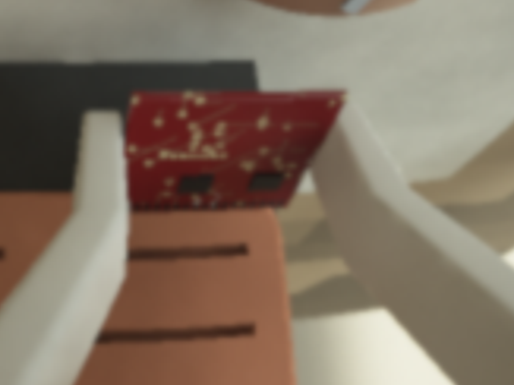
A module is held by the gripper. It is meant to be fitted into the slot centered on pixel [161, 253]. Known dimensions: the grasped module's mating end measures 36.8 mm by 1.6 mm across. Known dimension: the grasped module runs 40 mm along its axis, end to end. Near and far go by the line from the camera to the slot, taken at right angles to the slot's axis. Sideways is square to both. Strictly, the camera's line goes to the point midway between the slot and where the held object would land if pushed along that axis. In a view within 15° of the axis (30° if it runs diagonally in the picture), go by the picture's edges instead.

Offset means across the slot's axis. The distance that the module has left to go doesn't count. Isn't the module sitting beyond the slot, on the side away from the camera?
Yes

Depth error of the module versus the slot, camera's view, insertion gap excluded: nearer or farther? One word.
farther

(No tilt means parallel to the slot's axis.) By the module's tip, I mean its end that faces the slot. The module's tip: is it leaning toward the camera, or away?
toward

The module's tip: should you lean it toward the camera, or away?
away

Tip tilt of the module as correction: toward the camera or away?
As correction, the tip should be tilted 9.7° away from the camera.

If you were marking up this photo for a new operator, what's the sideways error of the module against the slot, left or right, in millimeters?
Right, 3.4 mm

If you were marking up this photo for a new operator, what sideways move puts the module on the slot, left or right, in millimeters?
Left, 3.4 mm
